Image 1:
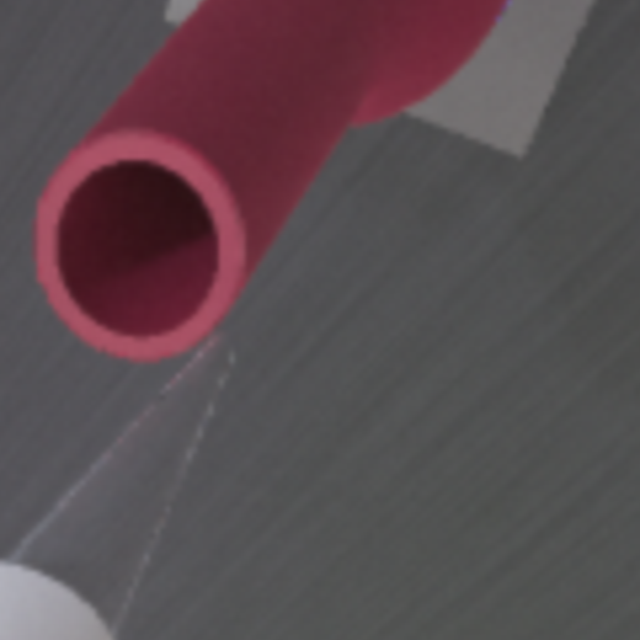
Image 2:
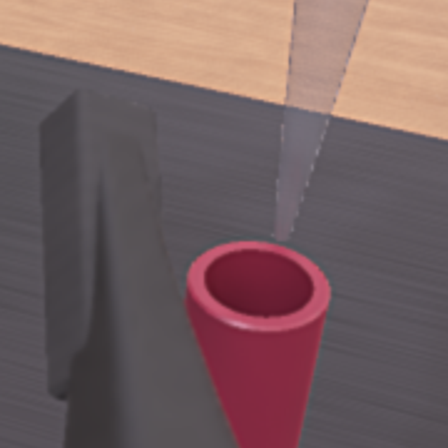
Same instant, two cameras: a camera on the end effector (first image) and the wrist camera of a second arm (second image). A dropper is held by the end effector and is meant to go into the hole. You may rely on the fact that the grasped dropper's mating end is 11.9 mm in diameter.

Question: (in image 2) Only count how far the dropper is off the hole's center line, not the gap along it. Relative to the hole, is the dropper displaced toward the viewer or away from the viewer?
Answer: Away from the viewer

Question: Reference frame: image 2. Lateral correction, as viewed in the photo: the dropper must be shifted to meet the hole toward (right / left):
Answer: Left

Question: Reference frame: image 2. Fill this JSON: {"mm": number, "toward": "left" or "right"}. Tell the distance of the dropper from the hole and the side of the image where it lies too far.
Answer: {"mm": 2.0, "toward": "right"}

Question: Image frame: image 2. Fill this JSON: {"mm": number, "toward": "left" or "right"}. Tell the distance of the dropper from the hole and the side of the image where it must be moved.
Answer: {"mm": 2.0, "toward": "left"}
